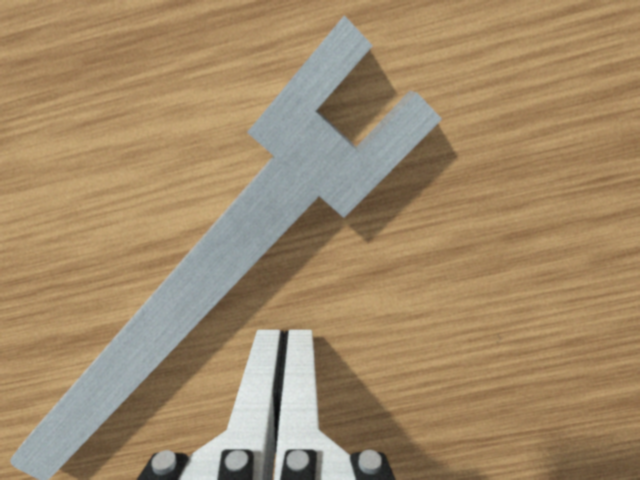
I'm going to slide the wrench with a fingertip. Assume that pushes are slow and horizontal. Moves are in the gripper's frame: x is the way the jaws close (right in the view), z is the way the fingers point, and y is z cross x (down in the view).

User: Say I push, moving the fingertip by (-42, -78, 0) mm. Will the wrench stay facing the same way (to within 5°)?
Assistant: No.

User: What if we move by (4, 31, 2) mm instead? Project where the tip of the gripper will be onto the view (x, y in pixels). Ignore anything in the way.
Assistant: (299, 424)

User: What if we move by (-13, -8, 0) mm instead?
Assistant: (243, 339)

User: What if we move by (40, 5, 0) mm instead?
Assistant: (404, 371)
